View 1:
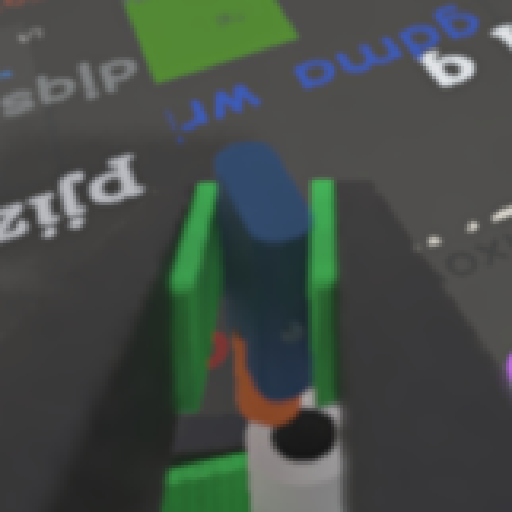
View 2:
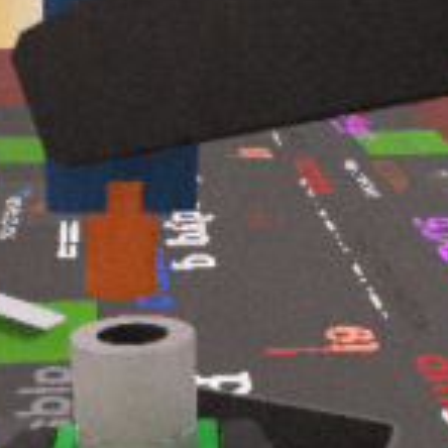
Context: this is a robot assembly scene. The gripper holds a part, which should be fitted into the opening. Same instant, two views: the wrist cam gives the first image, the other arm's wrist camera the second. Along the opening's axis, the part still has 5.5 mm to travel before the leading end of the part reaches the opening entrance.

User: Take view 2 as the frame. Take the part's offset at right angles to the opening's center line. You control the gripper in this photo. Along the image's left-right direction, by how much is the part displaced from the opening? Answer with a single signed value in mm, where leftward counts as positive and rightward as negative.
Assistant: +0.9 mm
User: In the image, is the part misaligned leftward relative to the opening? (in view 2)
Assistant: Yes
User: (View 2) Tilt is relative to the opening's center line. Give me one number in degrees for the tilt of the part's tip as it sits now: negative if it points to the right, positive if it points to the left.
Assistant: +3°
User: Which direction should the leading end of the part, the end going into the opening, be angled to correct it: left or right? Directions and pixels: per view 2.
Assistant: right
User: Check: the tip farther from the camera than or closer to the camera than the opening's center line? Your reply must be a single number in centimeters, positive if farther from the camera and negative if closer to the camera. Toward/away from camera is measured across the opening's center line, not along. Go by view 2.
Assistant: -0.33
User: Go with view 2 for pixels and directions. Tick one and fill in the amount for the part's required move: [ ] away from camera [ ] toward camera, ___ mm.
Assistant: Away from camera, 3.3 mm
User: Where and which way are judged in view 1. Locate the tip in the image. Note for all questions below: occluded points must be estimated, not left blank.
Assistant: (270, 399)
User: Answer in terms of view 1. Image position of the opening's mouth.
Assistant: (304, 434)
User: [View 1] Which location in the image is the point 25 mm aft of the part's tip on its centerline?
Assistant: (263, 220)
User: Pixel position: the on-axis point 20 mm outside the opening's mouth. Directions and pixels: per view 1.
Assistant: (298, 293)
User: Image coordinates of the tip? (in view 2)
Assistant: (121, 290)
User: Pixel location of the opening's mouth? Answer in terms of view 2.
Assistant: (132, 333)
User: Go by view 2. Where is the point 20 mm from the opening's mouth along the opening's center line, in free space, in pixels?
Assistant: (123, 136)
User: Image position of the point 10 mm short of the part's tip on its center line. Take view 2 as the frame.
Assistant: (121, 188)
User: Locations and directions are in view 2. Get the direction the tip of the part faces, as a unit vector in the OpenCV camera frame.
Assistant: [-0.02, 0.97, 0.23]
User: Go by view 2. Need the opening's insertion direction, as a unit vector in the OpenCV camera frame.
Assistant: [0.03, 0.97, 0.24]
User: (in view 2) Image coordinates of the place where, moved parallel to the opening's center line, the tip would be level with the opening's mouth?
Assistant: (123, 344)
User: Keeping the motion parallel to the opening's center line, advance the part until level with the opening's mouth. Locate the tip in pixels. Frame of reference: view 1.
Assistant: (272, 436)
